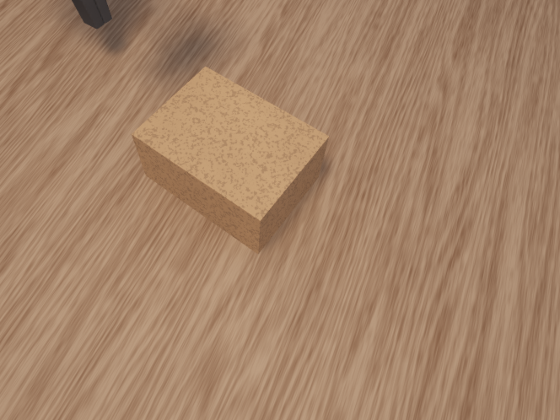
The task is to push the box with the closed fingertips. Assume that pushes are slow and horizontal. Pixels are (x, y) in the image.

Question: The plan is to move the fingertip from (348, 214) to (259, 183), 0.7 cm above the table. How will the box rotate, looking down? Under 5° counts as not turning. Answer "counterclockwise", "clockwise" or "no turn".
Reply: no turn
